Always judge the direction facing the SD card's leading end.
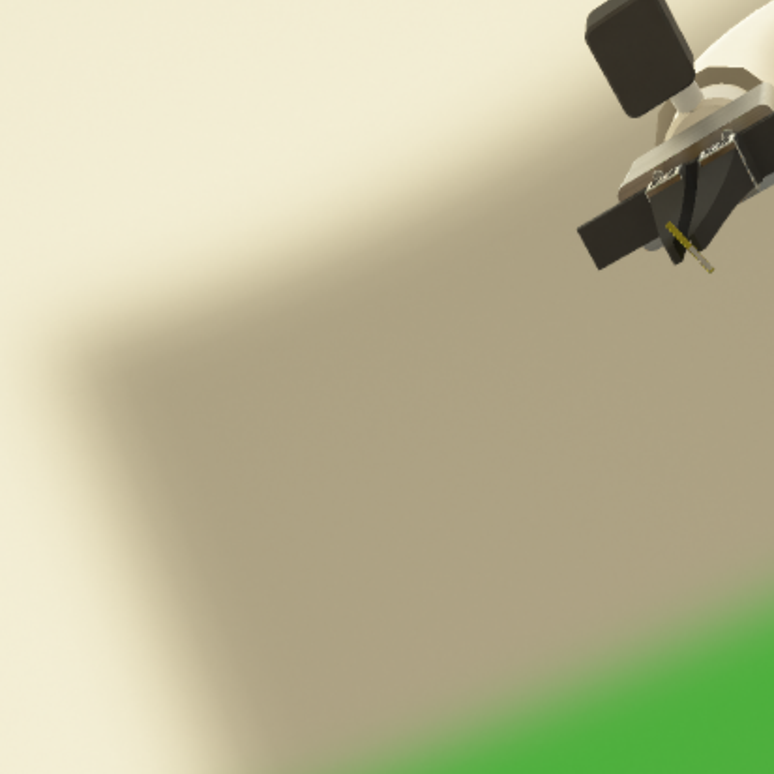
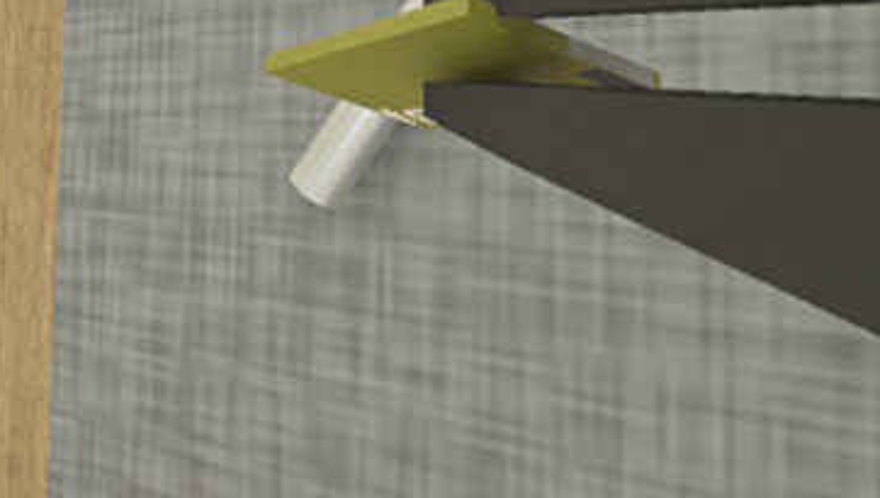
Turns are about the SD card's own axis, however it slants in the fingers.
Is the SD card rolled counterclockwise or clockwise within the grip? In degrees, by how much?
counterclockwise, 18°

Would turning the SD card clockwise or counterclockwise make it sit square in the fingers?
clockwise

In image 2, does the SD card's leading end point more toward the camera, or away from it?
away

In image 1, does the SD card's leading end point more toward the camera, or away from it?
toward
